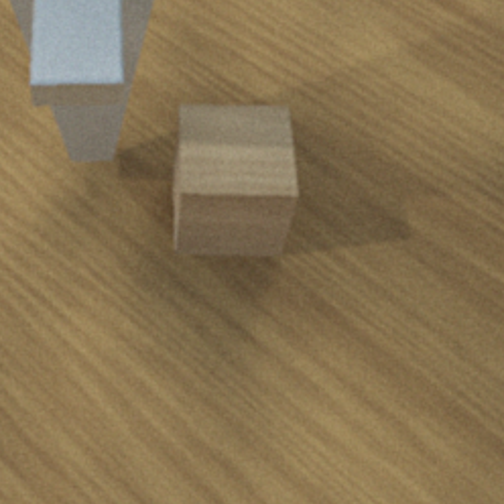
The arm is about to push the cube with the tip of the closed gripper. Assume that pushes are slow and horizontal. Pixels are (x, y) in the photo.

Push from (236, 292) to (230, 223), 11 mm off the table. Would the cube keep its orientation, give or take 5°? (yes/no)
yes
